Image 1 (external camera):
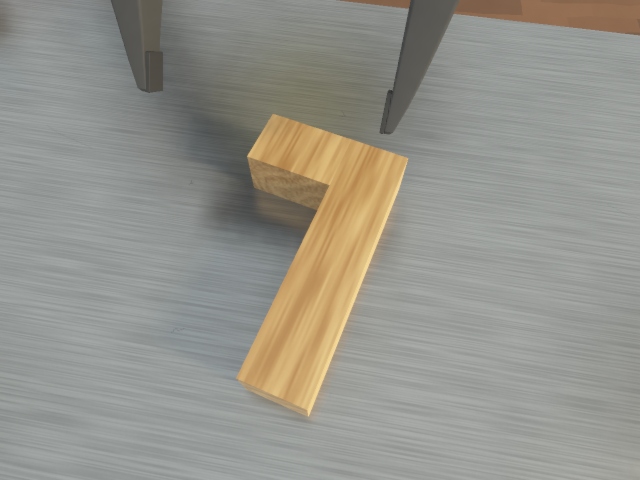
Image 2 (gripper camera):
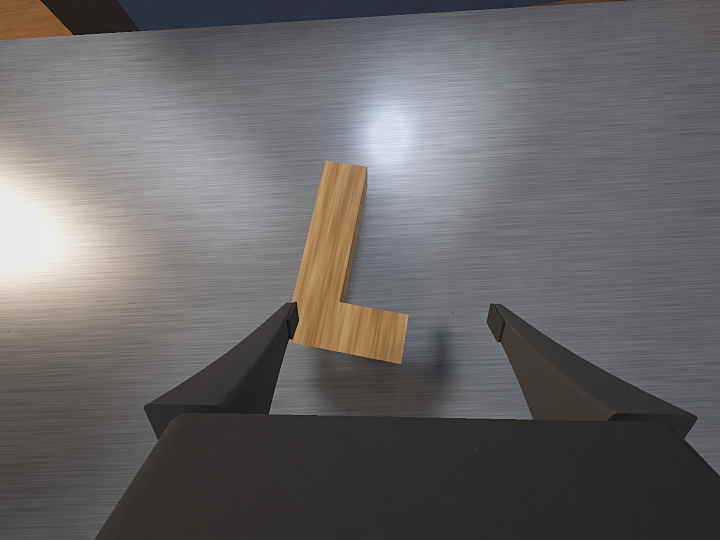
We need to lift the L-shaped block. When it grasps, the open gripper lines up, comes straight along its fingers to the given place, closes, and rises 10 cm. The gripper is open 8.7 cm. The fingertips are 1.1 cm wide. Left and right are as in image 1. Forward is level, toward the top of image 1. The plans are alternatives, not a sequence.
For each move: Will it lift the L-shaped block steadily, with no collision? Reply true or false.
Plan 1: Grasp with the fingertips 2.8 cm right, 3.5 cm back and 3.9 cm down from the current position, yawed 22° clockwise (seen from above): false
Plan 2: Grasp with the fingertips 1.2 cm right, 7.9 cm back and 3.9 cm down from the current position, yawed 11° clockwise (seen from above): true
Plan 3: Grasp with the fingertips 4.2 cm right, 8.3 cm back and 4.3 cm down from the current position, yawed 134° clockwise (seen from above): false
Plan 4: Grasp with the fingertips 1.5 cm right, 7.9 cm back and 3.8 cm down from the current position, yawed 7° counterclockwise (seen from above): true
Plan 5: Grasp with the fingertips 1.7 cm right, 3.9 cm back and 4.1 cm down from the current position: true
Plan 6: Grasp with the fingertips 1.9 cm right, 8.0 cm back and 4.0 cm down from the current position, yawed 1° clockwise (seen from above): true
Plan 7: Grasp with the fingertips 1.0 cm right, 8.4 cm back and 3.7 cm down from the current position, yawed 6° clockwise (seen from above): true
